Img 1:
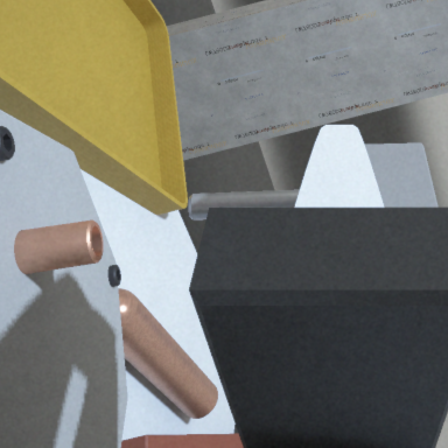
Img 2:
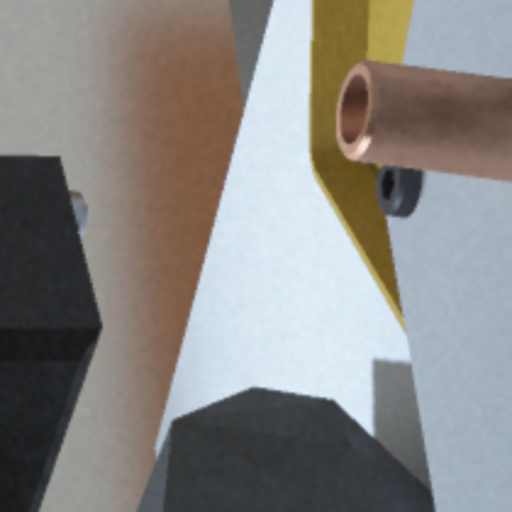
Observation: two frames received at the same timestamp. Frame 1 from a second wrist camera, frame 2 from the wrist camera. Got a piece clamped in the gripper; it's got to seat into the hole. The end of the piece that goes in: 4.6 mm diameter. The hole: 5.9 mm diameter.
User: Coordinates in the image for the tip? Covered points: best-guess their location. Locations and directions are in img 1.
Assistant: (189, 206)
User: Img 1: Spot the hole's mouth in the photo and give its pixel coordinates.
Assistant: (96, 241)
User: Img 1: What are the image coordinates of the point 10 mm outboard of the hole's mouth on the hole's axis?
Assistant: (150, 233)
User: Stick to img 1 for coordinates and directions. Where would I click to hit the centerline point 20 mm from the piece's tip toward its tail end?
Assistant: (304, 202)
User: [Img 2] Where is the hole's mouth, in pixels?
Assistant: (353, 109)
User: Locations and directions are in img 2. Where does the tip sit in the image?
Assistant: (82, 218)
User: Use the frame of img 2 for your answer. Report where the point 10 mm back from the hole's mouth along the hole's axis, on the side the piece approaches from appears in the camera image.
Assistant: (227, 92)
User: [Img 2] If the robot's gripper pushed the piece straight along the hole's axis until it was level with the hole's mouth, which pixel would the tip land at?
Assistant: (317, 254)
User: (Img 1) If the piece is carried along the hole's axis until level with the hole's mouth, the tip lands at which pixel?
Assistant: (69, 224)
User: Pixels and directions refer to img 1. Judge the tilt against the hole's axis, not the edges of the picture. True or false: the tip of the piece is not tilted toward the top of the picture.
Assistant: False
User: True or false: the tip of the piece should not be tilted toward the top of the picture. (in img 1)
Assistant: True
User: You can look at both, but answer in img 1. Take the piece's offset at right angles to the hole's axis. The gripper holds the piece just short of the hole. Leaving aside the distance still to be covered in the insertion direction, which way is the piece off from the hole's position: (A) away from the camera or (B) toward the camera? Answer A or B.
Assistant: B
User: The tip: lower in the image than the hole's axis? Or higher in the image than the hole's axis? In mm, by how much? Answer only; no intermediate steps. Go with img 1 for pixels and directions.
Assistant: 3.7 mm higher
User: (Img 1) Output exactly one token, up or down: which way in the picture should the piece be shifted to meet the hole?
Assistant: down
